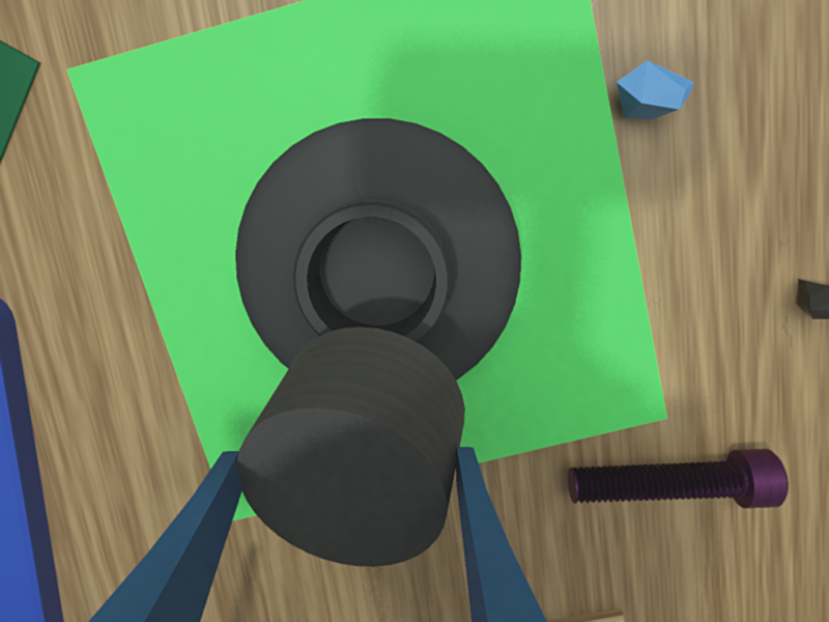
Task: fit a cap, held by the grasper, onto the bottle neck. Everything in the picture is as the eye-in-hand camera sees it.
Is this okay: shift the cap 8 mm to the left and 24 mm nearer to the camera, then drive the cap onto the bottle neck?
No. Tilt the cap's tail end 5° to the right and 20° nearer to the camera, pivoting on its leading end. Then make that move, and slide it straight on.
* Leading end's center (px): (374, 404)
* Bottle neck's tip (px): (371, 282)
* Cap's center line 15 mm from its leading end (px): (356, 451)
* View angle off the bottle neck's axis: 11°
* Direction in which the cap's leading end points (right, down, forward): [0.19, -0.50, 0.84]
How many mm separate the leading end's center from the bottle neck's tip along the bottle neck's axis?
Can't tell exactly from nearly end-on: probably 6 to 21 mm. A side view would settle it.
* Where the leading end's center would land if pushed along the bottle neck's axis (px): (377, 388)
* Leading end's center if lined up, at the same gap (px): (367, 290)
